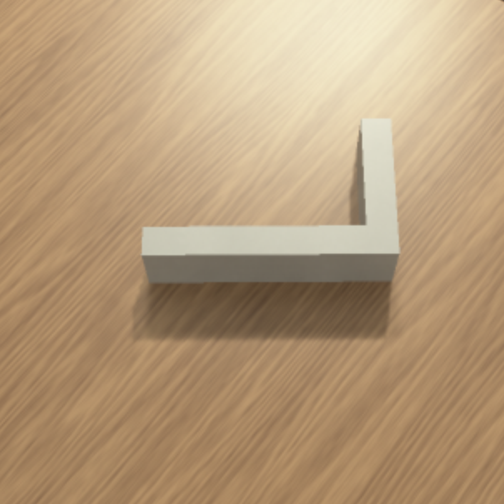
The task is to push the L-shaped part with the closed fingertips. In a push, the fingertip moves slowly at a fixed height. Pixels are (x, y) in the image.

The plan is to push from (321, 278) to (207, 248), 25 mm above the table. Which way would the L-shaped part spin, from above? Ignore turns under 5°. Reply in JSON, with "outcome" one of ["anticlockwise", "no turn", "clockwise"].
{"outcome": "clockwise"}
